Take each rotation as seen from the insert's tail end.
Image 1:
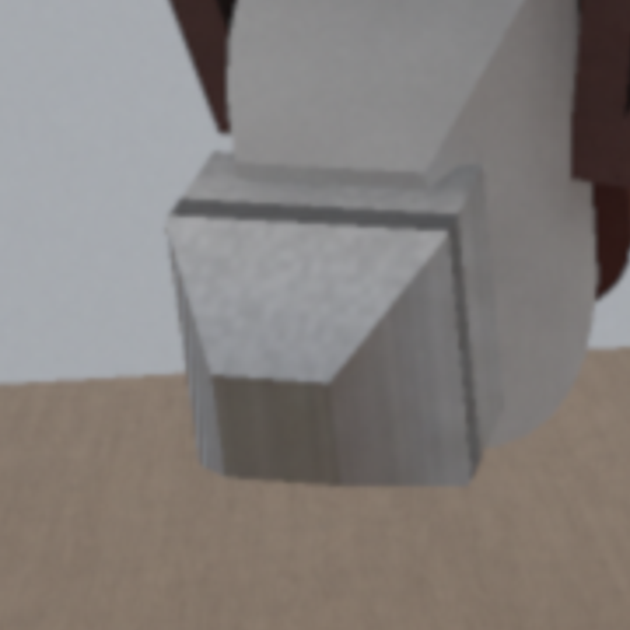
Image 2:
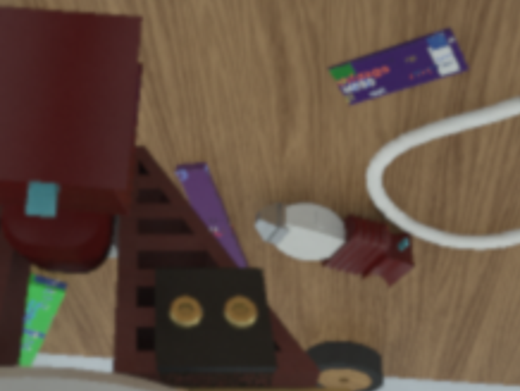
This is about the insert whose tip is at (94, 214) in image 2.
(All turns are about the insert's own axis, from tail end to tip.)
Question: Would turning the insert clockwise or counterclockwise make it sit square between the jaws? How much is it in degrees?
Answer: 5° counterclockwise
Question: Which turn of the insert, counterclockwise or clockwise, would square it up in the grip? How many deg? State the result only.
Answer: 5° counterclockwise
